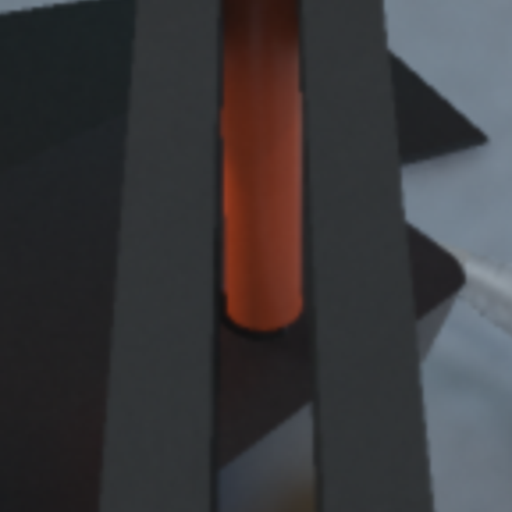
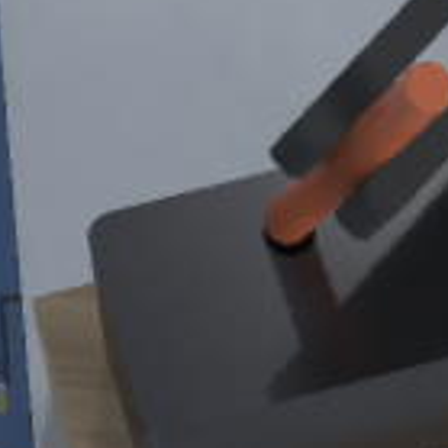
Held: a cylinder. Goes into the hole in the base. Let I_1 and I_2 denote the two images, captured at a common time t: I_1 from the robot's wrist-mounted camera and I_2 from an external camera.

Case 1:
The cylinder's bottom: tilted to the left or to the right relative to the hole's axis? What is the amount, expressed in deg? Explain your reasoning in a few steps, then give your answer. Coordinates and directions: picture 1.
Bottom at (264, 308)
20 mm back along its center line: (261, 88)
If it were straight, that would be at (363, 99)
The difference has a component of 96.9 px to the left
At about 14.02 px/mm, that's 96.9 / 14.02 = 6.9 mm
Its back end leans asin(6.9 / 20) = 20° that way, so its bottom points to the right
=> 20 deg right
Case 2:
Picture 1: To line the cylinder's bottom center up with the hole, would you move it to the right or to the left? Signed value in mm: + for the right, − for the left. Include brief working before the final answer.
Bottom at (264, 308), hole at (248, 312)
Gap along the axis ≈ 1.1 mm
Pushed straight in, it lands at (259, 319)
Its miss has a component of 12.8 px to the right
Scale that way ≈ 13.24 px/mm
Offset = 12.8 / 13.24 = 1.0 mm
=> -1.0
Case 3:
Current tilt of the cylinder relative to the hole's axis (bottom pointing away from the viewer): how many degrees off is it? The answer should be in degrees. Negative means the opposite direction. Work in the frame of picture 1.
+7
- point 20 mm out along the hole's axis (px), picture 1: (346, 104)
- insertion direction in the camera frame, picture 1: [-0.35, 0.82, 0.45]
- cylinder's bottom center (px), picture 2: (286, 221)
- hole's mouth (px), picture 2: (289, 232)
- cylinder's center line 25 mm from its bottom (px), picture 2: (345, 166)
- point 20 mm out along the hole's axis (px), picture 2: (284, 150)
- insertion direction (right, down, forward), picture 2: [-0.02, 0.39, 0.92]
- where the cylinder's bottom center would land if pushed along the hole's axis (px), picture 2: (286, 225)
